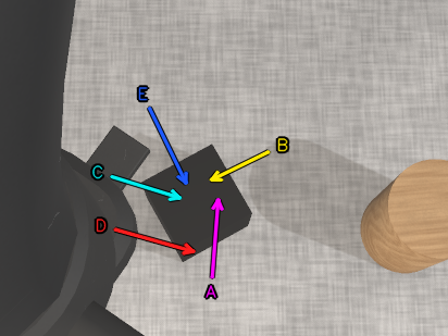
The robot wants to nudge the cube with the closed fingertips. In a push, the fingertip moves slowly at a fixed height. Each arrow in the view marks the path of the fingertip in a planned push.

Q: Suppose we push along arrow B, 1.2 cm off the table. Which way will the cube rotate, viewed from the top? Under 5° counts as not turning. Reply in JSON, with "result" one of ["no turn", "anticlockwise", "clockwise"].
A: {"result": "anticlockwise"}

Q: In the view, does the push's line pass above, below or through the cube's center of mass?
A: Above it

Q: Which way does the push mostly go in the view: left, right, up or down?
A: left

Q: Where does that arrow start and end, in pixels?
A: From (268, 152) to (211, 179)
